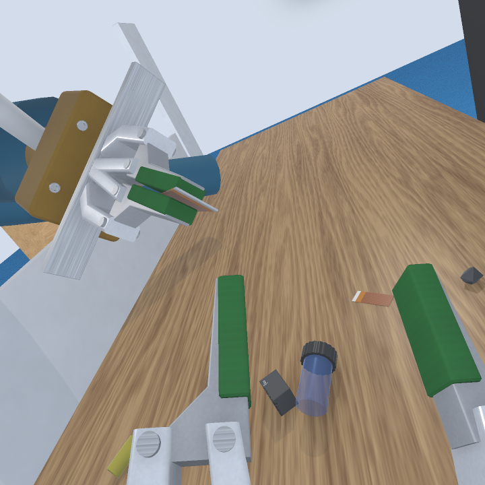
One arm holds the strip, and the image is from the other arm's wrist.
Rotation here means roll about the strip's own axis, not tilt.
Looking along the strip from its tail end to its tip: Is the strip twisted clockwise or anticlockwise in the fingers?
Anticlockwise
